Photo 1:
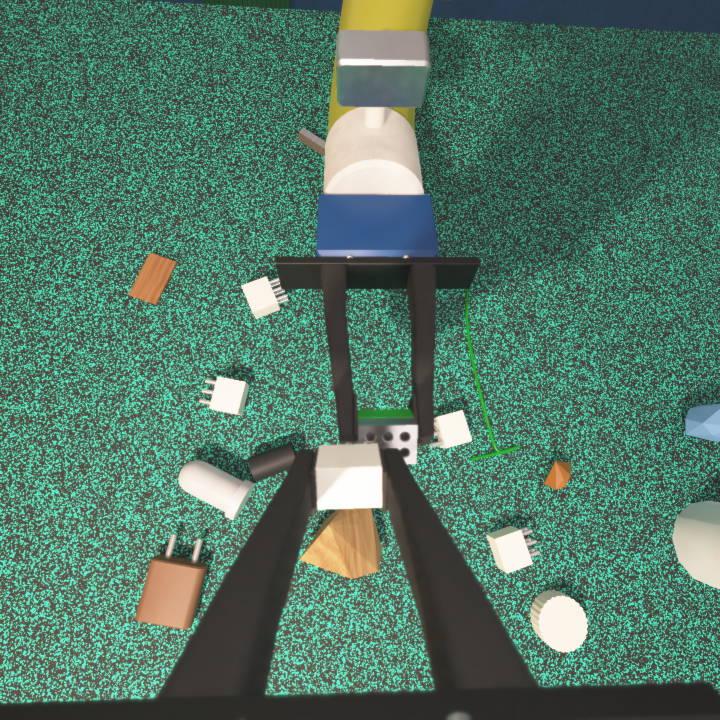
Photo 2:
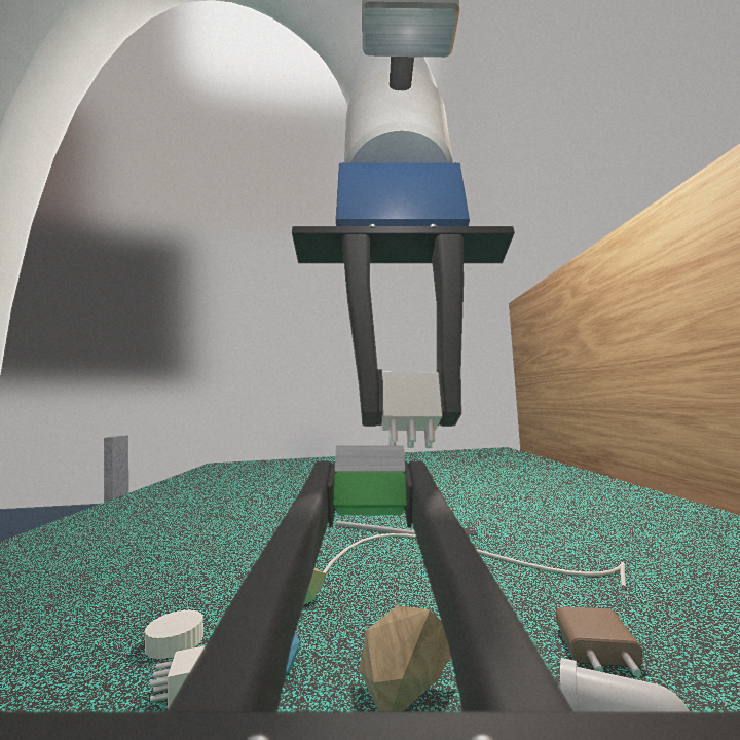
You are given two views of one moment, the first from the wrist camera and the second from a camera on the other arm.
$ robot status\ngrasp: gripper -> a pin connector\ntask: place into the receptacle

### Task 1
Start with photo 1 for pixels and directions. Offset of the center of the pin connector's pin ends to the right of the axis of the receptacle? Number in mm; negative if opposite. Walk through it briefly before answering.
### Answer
Tip at (349, 453), receptacle at (387, 445)
Gap along the axis ≈ 4.5 mm
Pushed straight in, it lands at (348, 449)
Its miss has a component of 39.0 px to the left
Scale that way ≈ 2.13 px/mm
Offset = 39.0 / 2.13 = 18.3 mm
Final answer: -18.3
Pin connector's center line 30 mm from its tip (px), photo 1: (349, 486)
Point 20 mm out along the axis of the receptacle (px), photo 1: (392, 464)
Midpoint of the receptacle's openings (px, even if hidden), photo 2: (370, 453)
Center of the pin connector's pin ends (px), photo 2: (411, 444)
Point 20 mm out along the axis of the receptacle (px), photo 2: (370, 409)
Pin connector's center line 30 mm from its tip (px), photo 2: (408, 382)
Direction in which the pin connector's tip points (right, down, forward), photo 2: [0.00, 0.88, -0.48]
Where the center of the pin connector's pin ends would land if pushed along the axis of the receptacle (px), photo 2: (412, 454)
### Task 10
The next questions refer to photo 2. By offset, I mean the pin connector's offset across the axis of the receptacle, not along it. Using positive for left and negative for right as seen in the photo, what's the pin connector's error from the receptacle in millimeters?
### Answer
-18.1 mm
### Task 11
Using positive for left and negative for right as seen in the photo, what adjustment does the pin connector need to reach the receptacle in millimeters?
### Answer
+18.1 mm
